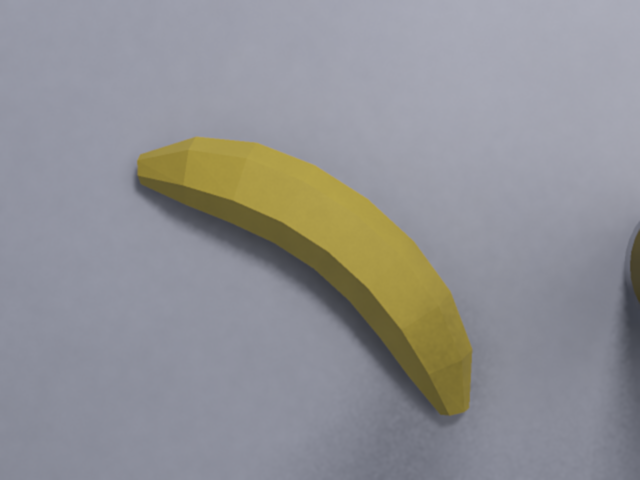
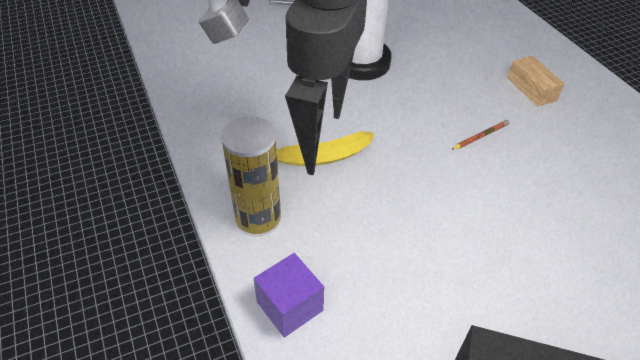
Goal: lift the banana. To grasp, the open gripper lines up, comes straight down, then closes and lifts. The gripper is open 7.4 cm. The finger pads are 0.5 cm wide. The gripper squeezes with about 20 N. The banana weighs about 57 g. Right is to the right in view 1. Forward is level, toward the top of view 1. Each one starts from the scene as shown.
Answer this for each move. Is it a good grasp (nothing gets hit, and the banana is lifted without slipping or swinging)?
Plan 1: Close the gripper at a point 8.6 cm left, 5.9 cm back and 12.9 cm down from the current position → Yes
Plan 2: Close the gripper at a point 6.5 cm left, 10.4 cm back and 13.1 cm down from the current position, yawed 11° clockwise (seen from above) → Yes
